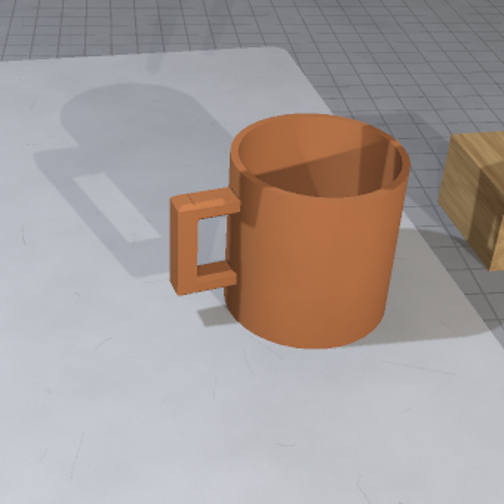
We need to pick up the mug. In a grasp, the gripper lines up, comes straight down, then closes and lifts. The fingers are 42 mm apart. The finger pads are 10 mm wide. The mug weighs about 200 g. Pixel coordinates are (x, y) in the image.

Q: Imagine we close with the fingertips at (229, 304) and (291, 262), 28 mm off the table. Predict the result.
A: It's held firmly, and lifts cleanly.
